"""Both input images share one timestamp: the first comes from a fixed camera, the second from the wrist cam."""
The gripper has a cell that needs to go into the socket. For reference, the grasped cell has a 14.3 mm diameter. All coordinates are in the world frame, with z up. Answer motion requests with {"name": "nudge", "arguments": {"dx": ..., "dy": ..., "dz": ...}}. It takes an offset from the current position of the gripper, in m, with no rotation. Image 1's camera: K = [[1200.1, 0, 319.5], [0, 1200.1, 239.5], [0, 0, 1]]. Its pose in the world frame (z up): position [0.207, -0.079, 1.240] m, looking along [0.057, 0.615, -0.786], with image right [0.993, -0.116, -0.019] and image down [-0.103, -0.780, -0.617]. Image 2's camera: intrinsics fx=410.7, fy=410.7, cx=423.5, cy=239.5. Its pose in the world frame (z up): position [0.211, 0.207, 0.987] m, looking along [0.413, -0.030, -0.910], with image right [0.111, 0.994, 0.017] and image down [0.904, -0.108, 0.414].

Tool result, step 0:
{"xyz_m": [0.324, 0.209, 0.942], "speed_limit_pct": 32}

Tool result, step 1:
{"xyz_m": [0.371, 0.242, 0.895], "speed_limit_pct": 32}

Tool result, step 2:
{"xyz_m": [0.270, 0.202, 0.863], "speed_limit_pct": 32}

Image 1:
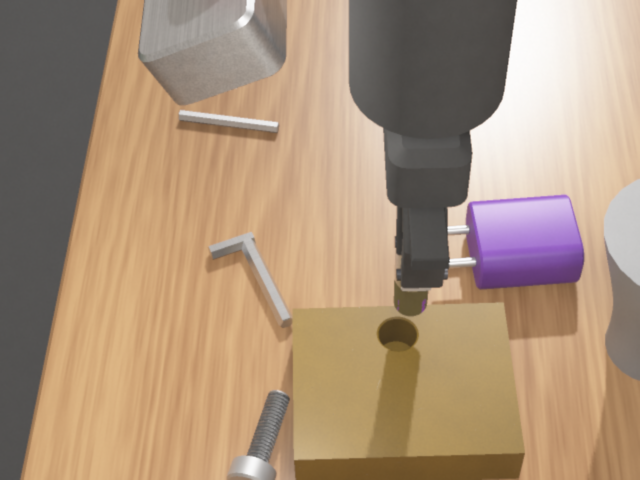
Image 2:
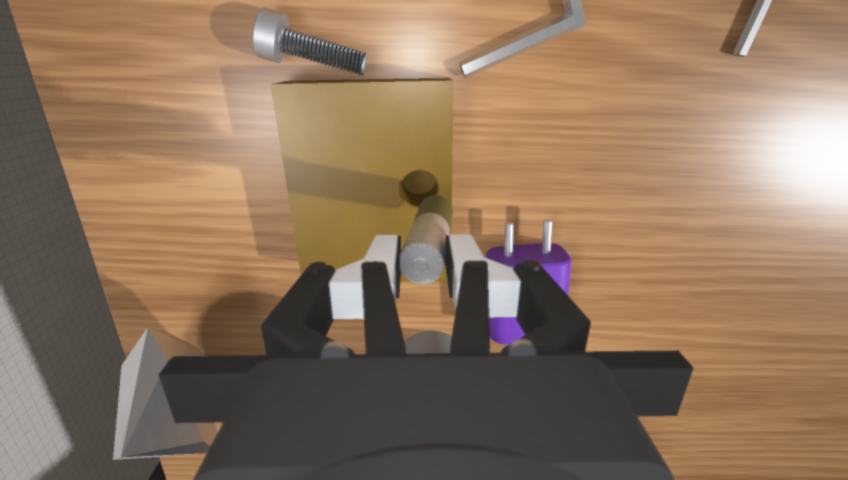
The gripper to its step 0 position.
{"name": "nudge", "arguments": {"dx": 0.054, "dy": 0.007, "dz": 0.079}}
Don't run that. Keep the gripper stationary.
{"name": "nudge", "arguments": {"dx": 0.000, "dy": 0.000, "dz": 0.000}}
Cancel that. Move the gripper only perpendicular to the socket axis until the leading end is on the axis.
{"name": "nudge", "arguments": {"dx": -0.006, "dy": -0.006, "dz": 0.000}}
